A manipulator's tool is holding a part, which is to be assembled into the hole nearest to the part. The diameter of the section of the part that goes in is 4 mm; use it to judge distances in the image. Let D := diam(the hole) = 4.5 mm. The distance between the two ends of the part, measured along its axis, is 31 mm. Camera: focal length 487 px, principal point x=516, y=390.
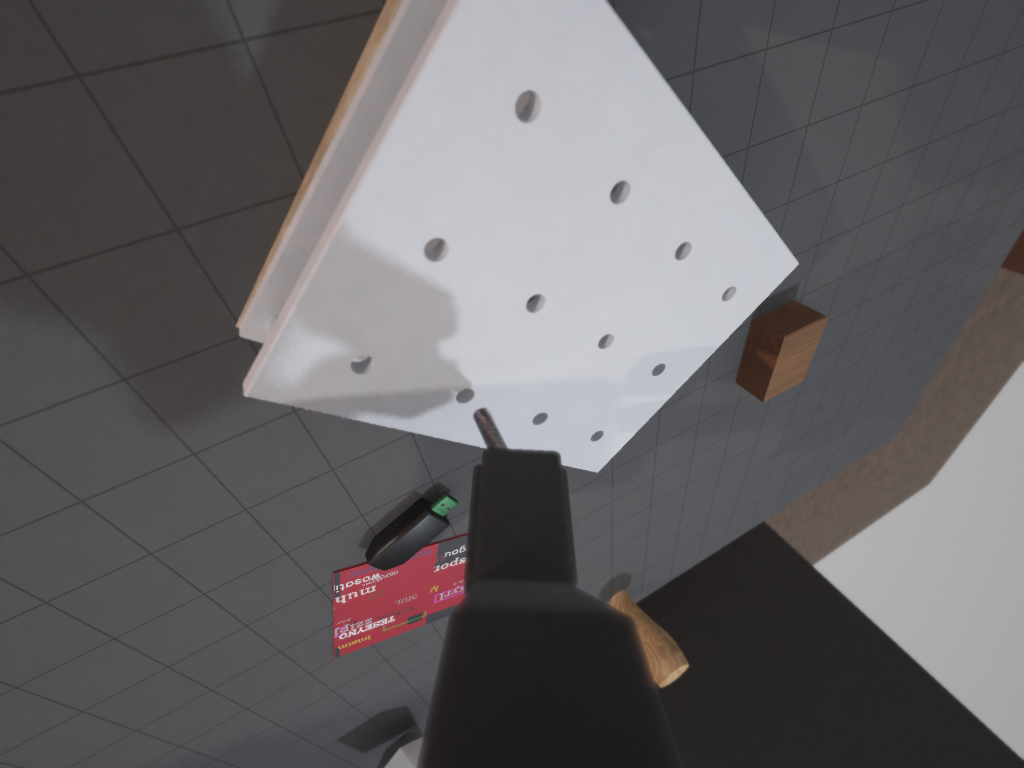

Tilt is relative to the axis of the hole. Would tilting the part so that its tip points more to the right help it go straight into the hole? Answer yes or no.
no

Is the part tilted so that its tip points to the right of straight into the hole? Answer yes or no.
yes

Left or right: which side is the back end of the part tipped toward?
Left

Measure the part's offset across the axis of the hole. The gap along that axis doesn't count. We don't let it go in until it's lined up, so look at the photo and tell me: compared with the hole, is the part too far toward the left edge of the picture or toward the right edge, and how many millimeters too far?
Toward the right edge, 1.3 mm

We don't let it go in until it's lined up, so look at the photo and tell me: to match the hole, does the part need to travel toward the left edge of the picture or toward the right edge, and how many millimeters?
Toward the left edge, 1.3 mm

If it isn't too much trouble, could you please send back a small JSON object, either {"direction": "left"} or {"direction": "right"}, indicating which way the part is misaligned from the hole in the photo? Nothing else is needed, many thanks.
{"direction": "right"}
